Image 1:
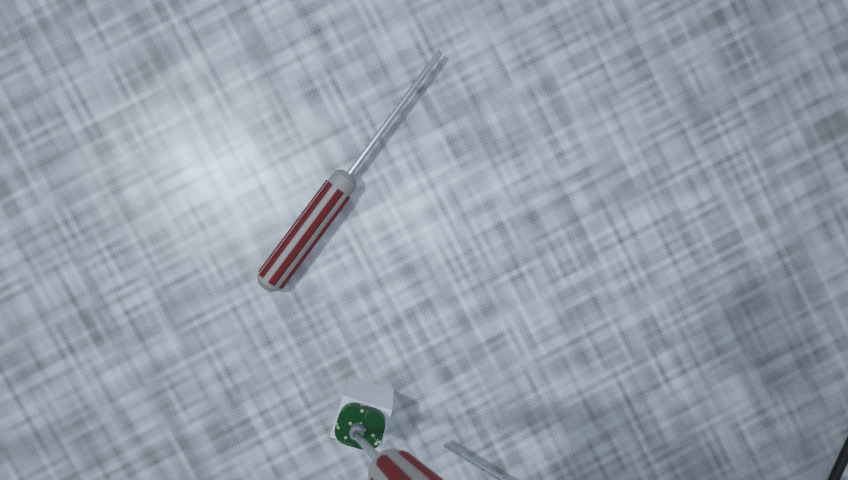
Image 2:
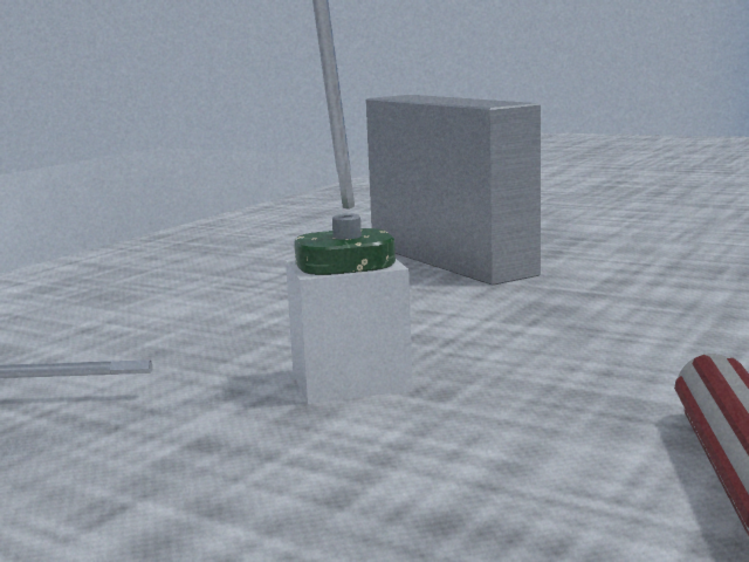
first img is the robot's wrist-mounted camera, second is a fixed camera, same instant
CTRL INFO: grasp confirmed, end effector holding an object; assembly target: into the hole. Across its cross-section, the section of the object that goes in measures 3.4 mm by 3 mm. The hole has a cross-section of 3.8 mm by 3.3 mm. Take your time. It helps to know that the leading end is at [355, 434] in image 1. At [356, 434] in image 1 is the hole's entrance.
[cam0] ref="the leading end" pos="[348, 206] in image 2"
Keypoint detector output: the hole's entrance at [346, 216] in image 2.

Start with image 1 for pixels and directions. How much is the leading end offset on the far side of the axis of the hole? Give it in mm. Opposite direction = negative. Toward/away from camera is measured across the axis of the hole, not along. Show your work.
Image 1: leading end at [355, 434], hole at [356, 434]
Image 2: leading end at [348, 206], hole at [346, 216]
Let g be the gap along the axis, d the offset away from image 1's camera, and s the offset to the right in image 1
s ≈ -0.5 mm
In image 1 it looks 0.2 mm out along the axis: 0.4 g + 0.92 d = 0.2
In image 2 it looks 2.4 mm out along the axis: 0.98 g + 0.18 d - 0.05 s = 2.4
Solving: g = 2.6 mm, d = -0.9 mm
So: -0.9

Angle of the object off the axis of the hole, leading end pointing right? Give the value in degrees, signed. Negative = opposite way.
-9

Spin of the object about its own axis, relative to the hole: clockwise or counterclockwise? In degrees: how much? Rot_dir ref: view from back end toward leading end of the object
Unclear from this view: somewhere between 1° counterclockwise and 35° counterclockwise. I'd look again from closer, or from another side.

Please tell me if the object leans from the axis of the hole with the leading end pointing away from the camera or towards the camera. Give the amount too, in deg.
Away, 18°
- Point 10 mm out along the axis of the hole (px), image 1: [354, 443]
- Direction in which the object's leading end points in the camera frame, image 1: [-0.26, 0.22, 0.94]
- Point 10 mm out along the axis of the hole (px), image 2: [344, 175]
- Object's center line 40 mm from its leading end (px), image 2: [327, 51]
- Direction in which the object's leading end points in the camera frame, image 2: [0.11, 0.82, 0.56]
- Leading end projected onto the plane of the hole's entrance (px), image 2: [349, 216]
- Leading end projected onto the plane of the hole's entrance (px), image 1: [355, 432]

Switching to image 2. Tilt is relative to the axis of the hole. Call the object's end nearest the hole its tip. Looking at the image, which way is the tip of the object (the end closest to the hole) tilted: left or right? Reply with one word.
right
